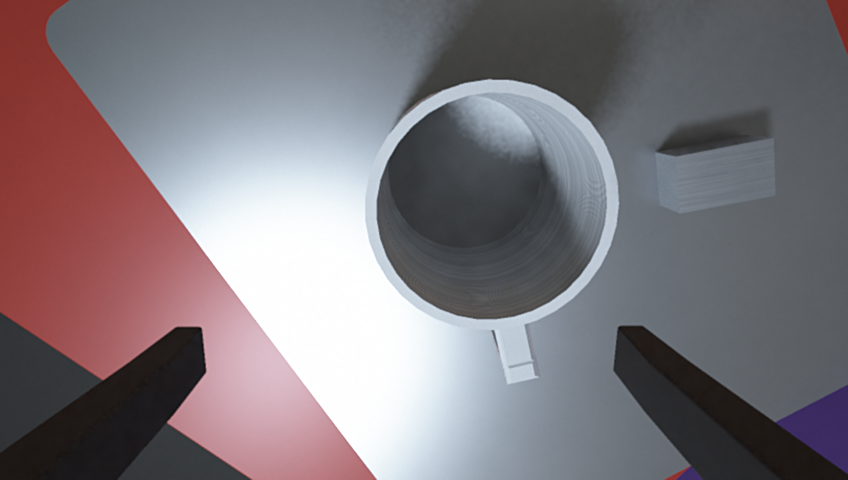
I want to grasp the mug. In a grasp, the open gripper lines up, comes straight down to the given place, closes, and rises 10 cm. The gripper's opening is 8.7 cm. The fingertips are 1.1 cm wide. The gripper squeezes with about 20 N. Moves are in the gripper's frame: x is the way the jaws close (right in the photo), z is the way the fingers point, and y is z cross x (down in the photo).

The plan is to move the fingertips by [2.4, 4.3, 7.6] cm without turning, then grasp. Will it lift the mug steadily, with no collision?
Yes
